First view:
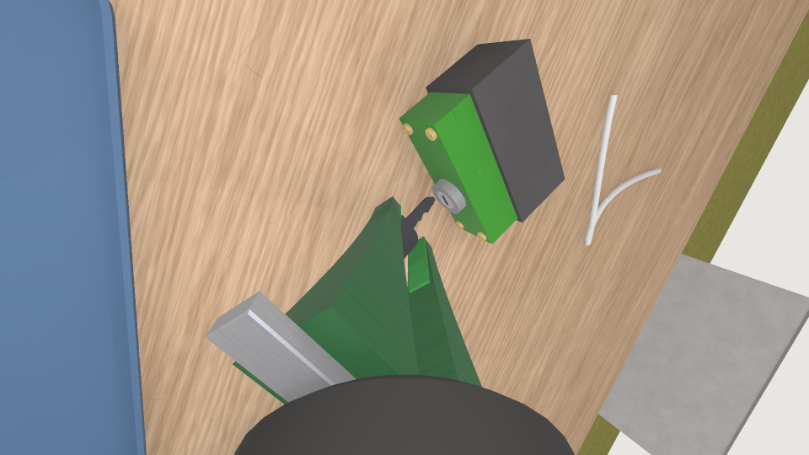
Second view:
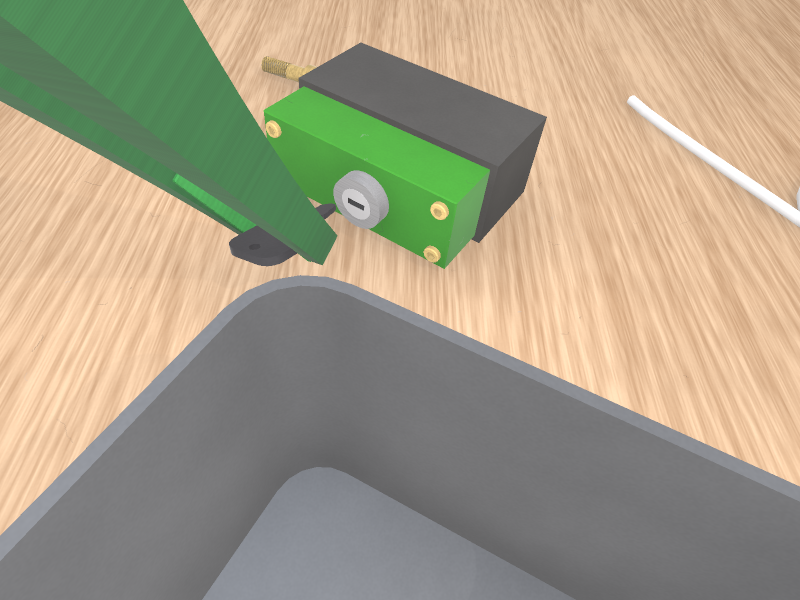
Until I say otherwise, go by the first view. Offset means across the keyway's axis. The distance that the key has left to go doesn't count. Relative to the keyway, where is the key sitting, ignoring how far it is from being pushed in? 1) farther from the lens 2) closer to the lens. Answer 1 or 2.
2
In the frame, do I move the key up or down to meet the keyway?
down
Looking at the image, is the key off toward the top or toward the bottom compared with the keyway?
It's off toward the top of the image.
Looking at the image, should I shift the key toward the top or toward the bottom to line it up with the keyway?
Shift it toward the bottom of the image.
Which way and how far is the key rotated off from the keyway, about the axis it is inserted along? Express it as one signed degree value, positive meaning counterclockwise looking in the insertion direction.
+14°
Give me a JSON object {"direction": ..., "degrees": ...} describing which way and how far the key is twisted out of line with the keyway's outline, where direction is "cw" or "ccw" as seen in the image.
{"direction": "ccw", "degrees": 14}
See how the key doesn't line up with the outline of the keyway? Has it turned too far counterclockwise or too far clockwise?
counterclockwise
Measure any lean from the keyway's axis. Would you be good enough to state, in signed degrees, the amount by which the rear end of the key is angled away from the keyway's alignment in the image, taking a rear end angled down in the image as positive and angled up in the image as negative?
+4°
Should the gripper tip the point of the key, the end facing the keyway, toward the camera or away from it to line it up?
Toward the camera
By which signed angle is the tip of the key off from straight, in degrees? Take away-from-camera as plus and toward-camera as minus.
+8°
